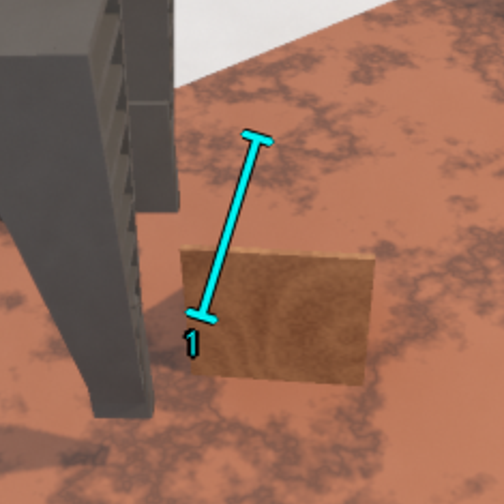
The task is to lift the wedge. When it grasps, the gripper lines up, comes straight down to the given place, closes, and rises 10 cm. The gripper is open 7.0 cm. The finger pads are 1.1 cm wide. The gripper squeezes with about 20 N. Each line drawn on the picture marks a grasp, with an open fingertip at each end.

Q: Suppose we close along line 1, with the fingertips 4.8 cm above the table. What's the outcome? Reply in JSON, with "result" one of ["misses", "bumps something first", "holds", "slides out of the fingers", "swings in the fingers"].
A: {"result": "misses"}
